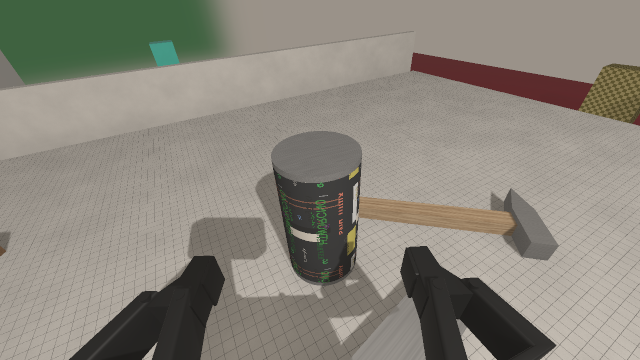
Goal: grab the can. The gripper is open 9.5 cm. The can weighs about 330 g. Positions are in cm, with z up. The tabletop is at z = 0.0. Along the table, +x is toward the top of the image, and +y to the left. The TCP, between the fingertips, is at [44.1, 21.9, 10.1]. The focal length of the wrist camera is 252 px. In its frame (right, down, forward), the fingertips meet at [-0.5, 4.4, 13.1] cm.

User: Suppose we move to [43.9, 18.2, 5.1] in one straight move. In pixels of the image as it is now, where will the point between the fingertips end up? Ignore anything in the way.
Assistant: [374, 311]

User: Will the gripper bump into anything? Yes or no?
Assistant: No

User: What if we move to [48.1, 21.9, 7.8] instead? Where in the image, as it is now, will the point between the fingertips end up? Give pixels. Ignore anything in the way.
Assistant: [314, 234]

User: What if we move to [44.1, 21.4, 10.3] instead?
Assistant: [319, 260]

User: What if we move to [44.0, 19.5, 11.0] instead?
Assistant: [358, 251]

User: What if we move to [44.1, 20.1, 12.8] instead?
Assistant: [344, 225]

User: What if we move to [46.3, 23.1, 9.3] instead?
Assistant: [293, 240]

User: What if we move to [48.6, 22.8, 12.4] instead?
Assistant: [295, 177]

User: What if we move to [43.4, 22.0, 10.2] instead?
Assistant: [308, 275]
